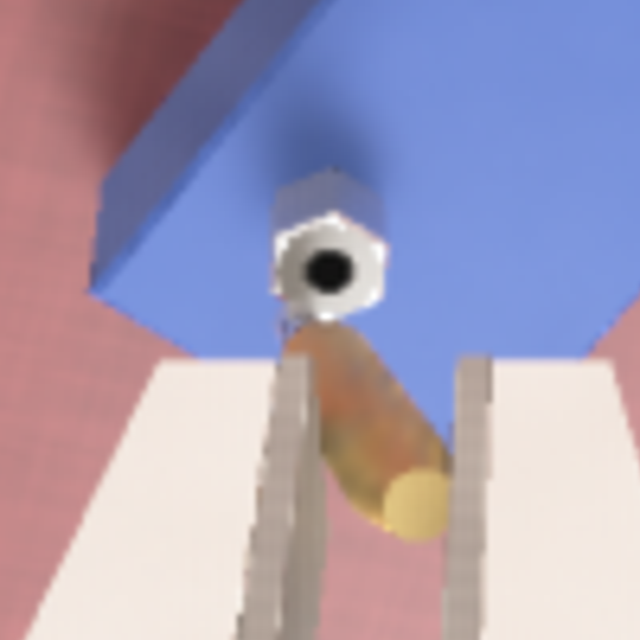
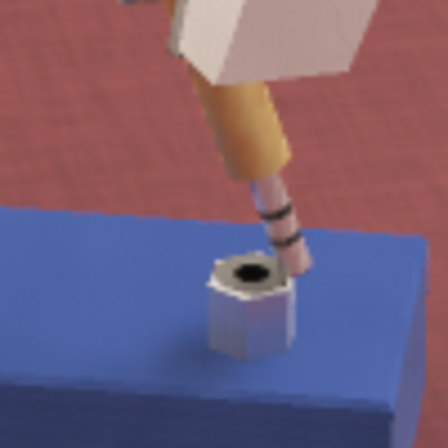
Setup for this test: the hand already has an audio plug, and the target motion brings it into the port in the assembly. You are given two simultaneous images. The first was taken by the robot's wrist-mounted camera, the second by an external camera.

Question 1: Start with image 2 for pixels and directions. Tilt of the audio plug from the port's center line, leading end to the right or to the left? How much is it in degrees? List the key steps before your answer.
Leading end at (297, 271)
20 mm back along its center line: (241, 116)
If it were straight, that would be at (299, 109)
The difference has a component of 58.5 px to the left
At about 9.33 px/mm, that's 58.5 / 9.33 = 6.3 mm
Its back end leans asin(6.3 / 20) = 18° that way, so its leading end points to the right
So: 18 deg right
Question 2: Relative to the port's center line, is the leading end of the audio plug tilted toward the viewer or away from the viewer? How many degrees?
0 deg
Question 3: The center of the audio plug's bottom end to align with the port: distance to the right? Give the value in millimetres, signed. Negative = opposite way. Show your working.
Leading end at (297, 271), port at (251, 273)
Gap along the axis ≈ 0.5 mm
Pushed straight in, it lands at (297, 275)
Its miss has a component of 46.0 px to the right
Scale that way ≈ 9.18 px/mm
Offset = 46.0 / 9.18 = 5.0 mm
So: -5.0
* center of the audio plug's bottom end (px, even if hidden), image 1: (293, 321)
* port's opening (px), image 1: (329, 271)
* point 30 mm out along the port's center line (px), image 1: (340, 487)
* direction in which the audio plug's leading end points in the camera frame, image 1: [-0.27, -0.17, 0.95]
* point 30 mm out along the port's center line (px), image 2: (253, 28)
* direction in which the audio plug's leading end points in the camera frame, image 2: [0.30, 0.87, 0.38]
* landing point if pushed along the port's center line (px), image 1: (293, 317)
